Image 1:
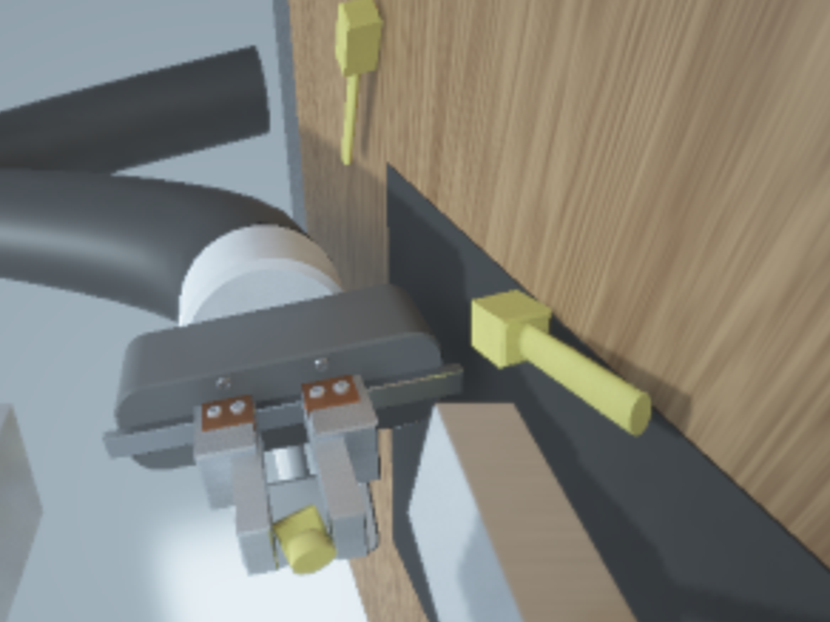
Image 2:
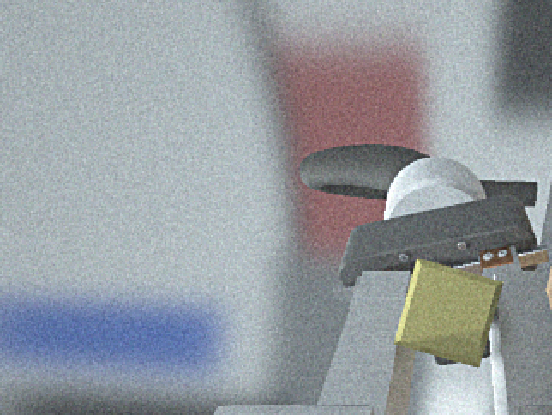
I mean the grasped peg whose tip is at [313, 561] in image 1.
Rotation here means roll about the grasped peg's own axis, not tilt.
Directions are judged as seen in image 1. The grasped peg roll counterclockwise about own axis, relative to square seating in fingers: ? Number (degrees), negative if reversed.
16

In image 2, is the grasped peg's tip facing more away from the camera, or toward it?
away
